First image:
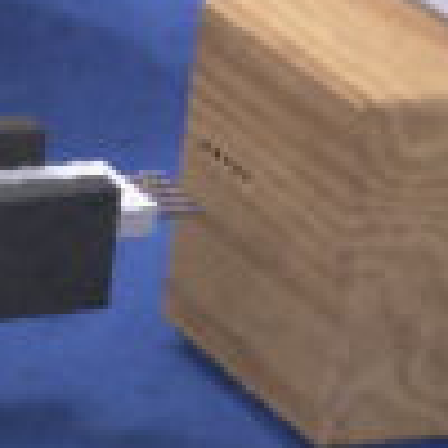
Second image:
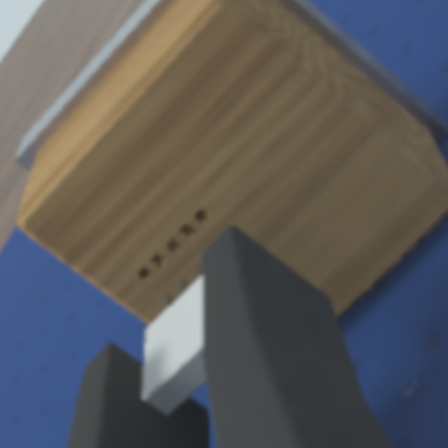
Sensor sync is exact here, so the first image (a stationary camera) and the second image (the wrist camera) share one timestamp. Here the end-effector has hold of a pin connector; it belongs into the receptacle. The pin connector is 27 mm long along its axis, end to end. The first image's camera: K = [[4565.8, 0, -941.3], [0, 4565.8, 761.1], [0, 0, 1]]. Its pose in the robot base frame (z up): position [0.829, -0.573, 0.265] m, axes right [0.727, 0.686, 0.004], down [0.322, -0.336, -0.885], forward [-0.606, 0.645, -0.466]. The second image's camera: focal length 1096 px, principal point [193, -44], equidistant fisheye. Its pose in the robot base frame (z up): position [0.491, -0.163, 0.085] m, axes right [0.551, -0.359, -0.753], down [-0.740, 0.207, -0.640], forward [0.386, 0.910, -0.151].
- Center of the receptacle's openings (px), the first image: [225, 163]
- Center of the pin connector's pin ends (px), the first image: [185, 192]
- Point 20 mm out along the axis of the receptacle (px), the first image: [99, 174]
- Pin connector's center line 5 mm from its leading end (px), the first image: [153, 195]
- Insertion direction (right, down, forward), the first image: [0.97, -0.11, 0.21]
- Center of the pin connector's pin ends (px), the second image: [198, 267]
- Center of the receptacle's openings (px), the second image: [173, 245]
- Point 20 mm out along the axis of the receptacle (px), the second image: [170, 311]
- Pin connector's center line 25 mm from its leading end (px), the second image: [200, 360]
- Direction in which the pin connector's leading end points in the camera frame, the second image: [-0.01, -0.24, 0.97]
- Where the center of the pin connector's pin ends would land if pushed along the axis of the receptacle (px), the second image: [198, 244]
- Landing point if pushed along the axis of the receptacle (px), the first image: [232, 188]
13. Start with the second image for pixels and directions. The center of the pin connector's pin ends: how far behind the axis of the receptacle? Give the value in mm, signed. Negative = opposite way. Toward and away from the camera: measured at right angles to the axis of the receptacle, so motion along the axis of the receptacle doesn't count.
-0.2
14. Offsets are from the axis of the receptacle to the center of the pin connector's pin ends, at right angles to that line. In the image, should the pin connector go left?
Yes
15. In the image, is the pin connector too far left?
No
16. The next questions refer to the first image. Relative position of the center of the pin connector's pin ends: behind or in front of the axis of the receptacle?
In front
